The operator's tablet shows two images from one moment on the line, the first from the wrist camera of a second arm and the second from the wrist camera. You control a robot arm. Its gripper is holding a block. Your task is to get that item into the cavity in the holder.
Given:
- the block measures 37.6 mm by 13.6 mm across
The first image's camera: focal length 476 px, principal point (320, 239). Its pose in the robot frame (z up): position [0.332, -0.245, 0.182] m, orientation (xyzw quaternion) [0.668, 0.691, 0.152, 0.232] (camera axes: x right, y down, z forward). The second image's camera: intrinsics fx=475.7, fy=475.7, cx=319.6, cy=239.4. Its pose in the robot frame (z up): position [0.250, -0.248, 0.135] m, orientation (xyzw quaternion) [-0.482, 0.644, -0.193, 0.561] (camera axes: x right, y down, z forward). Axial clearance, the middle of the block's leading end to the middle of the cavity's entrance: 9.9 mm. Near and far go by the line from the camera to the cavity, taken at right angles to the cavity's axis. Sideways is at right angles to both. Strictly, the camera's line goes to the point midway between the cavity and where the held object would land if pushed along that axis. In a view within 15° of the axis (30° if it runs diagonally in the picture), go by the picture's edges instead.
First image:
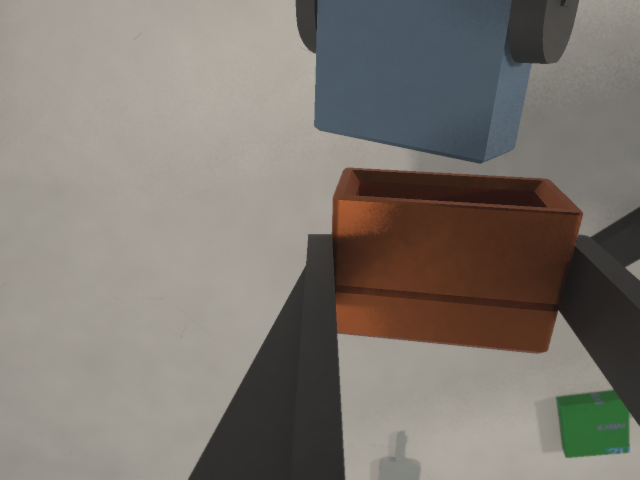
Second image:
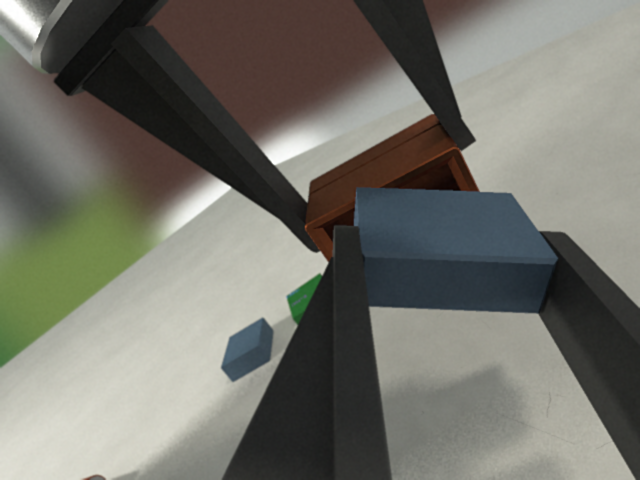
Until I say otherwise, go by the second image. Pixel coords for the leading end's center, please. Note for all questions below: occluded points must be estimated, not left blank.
(429, 213)
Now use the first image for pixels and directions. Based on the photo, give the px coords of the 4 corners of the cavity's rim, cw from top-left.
(359, 172), (536, 182), (556, 204), (354, 192)
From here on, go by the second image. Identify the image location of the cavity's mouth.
(395, 220)
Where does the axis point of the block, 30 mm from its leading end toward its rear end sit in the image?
(453, 283)
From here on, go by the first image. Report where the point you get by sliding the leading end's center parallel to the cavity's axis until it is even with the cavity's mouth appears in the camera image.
(402, 188)
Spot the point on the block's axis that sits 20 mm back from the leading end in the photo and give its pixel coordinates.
(419, 31)
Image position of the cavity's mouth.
(449, 187)
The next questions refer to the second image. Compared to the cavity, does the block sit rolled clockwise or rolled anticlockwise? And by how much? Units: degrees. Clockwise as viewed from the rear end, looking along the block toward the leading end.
clockwise, 33°
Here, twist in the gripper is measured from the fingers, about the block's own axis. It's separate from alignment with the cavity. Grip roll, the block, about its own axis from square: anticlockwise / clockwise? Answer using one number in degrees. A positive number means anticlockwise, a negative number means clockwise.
0
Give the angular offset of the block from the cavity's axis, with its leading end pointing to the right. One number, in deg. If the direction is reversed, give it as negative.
1
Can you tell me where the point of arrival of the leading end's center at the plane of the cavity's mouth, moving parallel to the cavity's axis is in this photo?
(422, 196)
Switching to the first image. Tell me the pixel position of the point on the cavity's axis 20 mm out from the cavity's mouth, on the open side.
(462, 87)
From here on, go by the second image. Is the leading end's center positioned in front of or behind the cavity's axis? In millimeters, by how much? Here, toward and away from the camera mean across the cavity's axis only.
in front, 4.6 mm
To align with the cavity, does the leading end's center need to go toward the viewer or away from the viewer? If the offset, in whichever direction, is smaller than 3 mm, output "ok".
away
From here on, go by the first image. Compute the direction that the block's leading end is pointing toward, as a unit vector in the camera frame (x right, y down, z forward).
[-0.03, 0.91, 0.41]
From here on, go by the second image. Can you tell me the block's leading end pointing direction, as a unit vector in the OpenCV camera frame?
[0.04, -0.52, 0.86]
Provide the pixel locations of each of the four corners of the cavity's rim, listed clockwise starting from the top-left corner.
(322, 231), (449, 165), (470, 209), (348, 268)
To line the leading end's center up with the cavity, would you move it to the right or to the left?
left
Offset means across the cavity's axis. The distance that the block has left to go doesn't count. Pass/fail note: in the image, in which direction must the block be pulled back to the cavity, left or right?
Left
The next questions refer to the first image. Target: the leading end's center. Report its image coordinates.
(407, 140)
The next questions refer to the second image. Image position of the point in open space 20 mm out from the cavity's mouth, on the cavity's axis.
(404, 259)
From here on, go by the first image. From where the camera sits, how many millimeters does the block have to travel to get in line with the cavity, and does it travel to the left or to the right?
9.4 mm, to the right
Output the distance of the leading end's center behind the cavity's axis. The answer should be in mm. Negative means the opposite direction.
-3.6
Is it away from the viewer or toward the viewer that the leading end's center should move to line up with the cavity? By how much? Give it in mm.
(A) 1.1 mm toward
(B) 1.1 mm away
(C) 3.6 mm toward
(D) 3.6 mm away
D
